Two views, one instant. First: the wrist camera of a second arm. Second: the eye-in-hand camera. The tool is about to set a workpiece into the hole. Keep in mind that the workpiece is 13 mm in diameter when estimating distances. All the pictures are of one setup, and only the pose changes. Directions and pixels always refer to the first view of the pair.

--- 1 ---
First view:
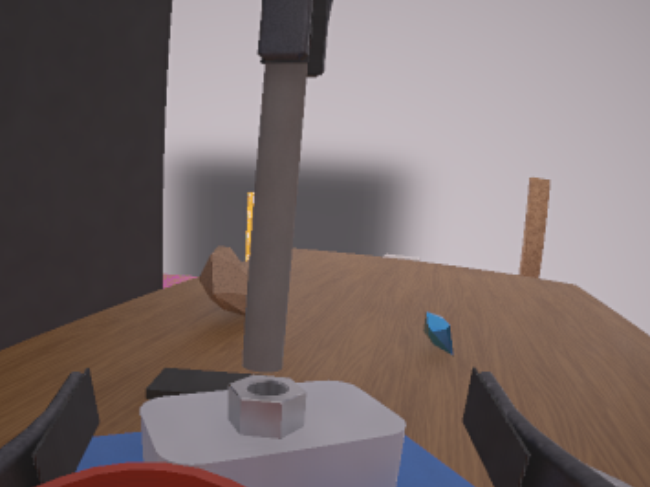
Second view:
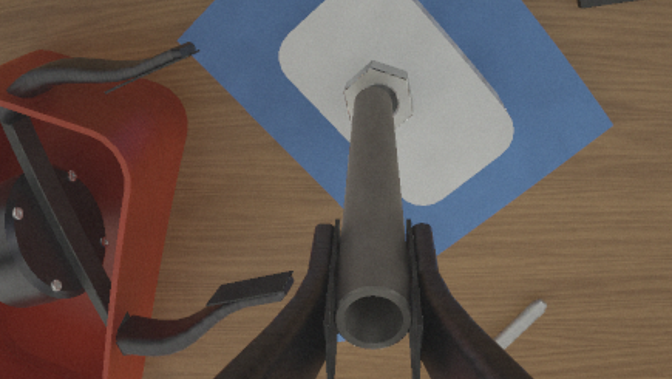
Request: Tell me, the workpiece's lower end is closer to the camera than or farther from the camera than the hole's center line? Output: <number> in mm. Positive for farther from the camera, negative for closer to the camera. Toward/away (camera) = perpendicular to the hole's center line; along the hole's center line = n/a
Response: -1

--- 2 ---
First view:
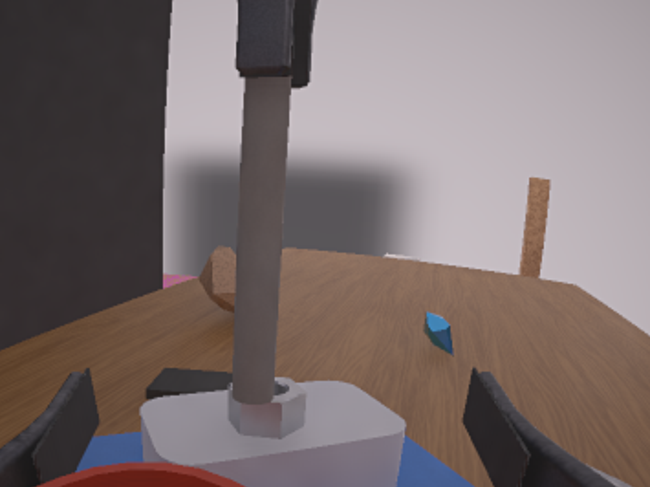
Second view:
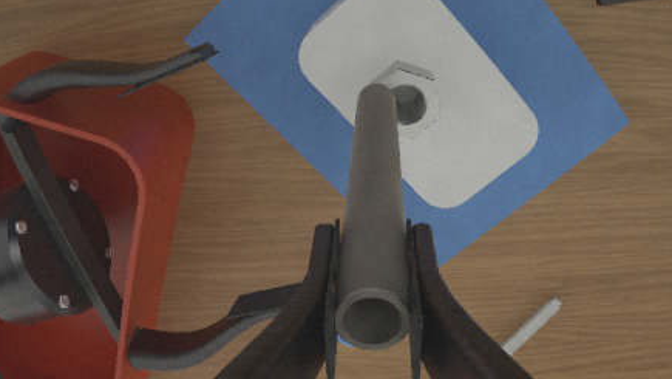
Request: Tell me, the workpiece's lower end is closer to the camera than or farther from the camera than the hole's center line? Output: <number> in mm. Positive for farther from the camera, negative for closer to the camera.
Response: -9

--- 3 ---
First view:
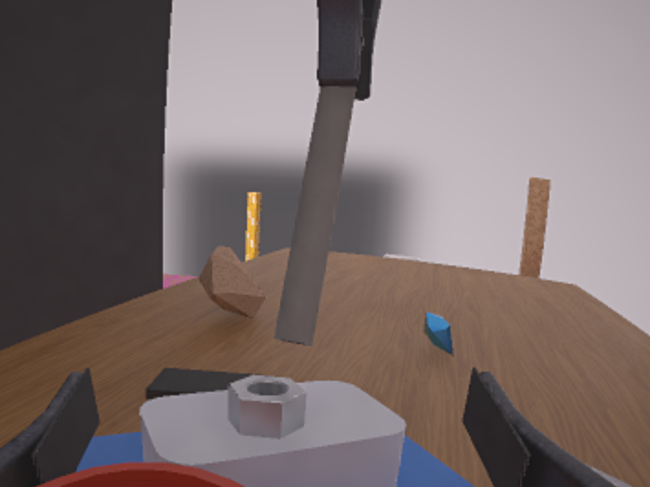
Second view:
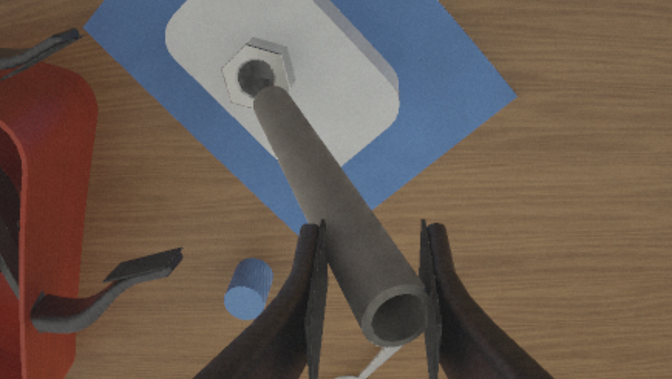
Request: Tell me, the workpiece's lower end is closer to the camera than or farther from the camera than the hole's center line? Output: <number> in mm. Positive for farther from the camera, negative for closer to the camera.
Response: +6

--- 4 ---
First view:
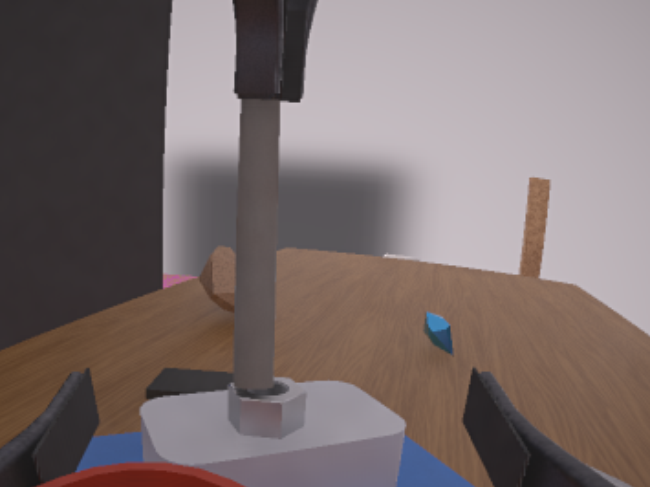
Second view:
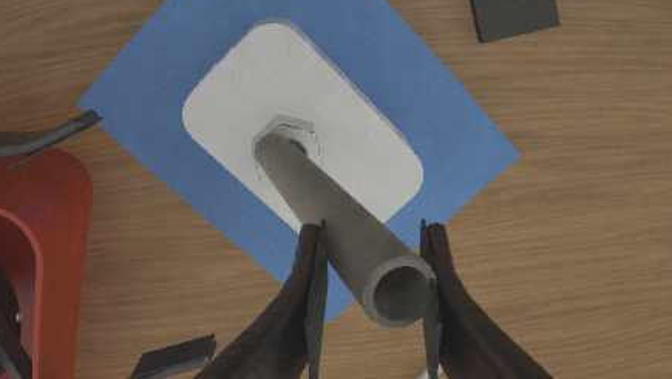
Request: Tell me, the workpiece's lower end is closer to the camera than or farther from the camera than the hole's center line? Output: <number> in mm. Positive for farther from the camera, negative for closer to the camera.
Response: -3

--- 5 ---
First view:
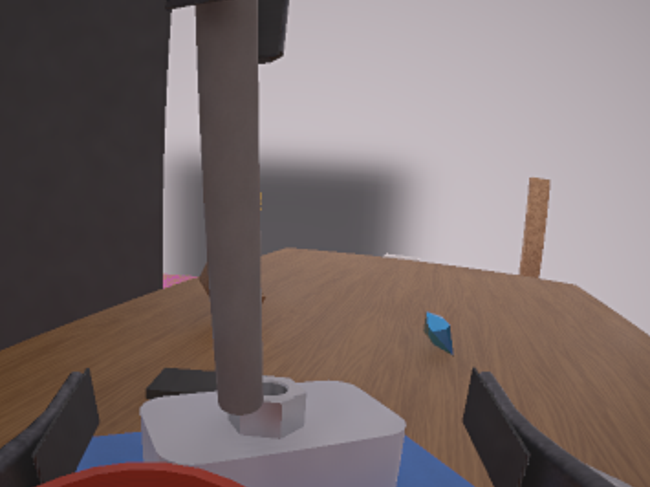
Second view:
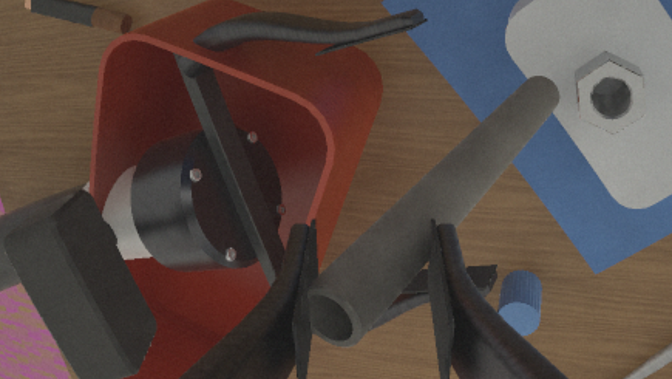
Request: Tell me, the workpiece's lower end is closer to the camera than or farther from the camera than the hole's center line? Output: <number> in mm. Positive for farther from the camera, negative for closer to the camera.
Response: -23

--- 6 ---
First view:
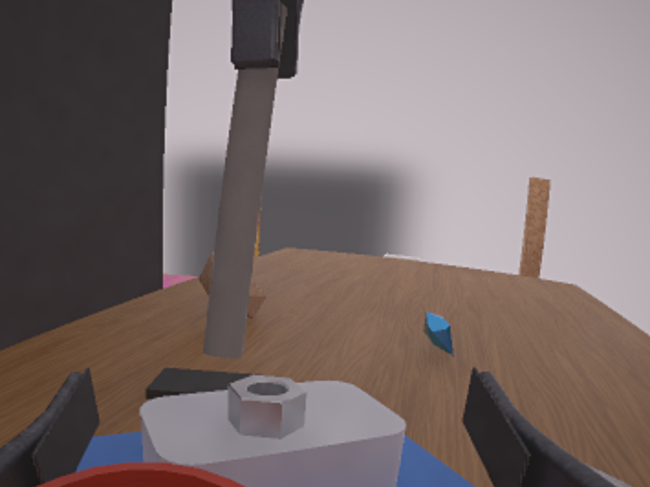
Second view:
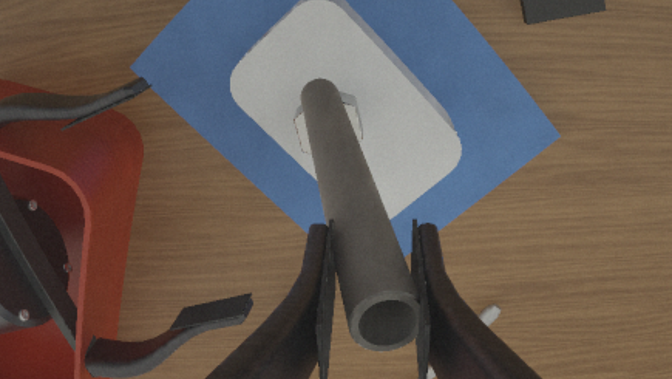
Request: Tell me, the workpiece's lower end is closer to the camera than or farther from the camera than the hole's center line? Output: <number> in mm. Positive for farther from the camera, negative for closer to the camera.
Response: +4
